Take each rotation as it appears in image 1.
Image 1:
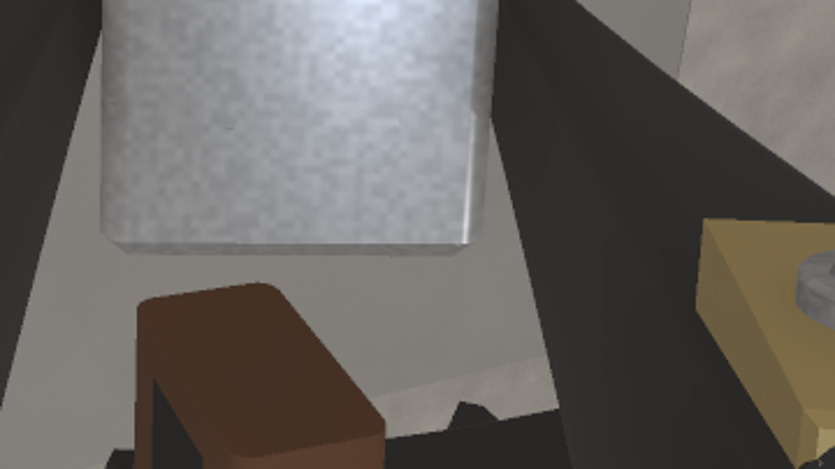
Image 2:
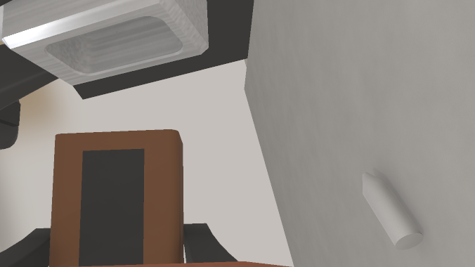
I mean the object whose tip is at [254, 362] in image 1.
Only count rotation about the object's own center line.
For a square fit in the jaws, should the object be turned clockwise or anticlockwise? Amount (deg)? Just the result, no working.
8° anticlockwise

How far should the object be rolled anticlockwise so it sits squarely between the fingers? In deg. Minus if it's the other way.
8
